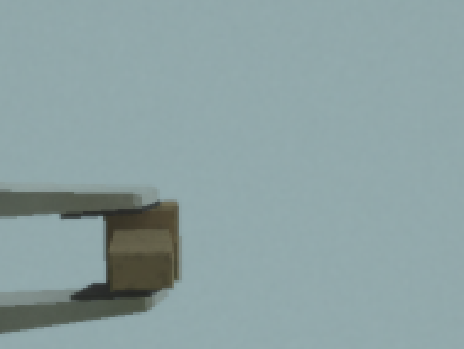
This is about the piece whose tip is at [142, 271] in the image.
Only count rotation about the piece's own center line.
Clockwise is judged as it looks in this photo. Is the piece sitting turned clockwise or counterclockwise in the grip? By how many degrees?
5 degrees clockwise
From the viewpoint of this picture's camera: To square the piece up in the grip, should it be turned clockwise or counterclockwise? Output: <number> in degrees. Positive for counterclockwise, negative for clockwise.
5
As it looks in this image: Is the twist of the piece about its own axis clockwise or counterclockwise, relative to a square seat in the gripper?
clockwise
